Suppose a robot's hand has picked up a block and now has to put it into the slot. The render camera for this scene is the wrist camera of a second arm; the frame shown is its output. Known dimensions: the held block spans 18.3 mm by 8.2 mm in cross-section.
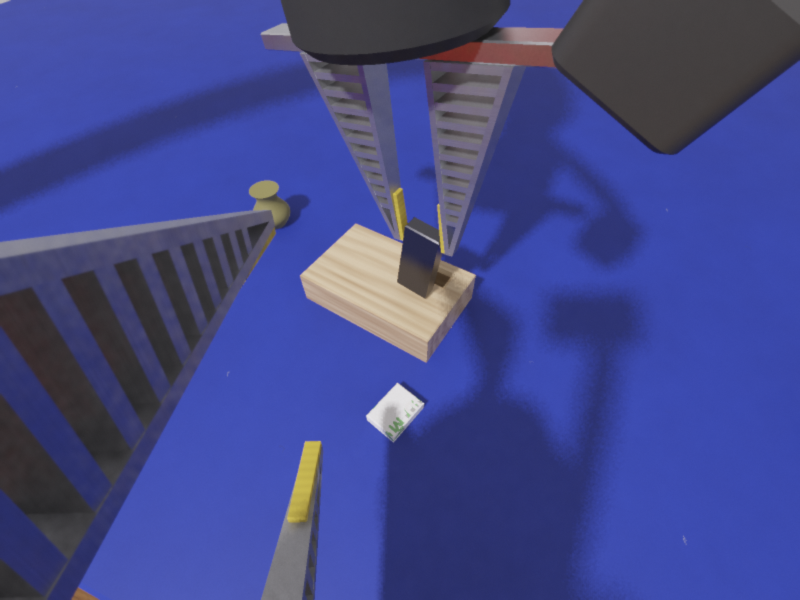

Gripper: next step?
Tilt the block's rear end 7° left and 4° to the far side, pivoting on its tip. Move the block 9.6 mm right and 12.2 mm to the far side. Then slide it straight in.
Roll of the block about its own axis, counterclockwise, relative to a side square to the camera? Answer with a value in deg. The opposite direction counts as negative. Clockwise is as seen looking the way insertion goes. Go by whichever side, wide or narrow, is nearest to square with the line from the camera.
-23
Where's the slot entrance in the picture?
(432, 273)
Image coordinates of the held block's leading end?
(414, 286)
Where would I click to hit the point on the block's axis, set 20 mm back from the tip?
(419, 262)
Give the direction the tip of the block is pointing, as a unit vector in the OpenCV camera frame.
[-0.09, 0.57, 0.82]
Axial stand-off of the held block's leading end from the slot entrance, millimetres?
2.4 mm
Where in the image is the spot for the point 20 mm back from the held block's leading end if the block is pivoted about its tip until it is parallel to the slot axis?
(414, 260)
